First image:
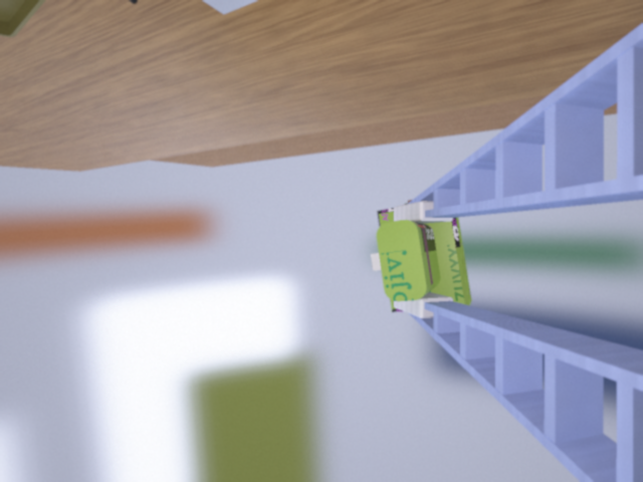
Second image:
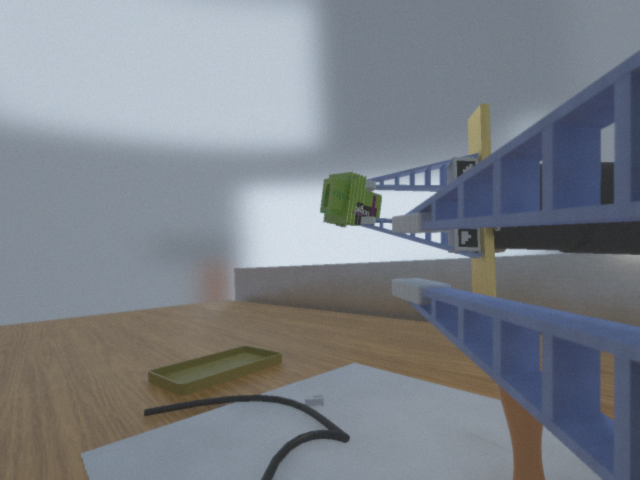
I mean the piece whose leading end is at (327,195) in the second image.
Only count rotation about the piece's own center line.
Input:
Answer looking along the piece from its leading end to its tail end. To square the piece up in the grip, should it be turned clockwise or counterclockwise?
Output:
Counterclockwise
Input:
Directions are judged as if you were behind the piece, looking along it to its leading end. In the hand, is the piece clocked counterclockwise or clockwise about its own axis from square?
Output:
Counterclockwise
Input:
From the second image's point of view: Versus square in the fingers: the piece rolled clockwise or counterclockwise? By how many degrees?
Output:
9 deg clockwise
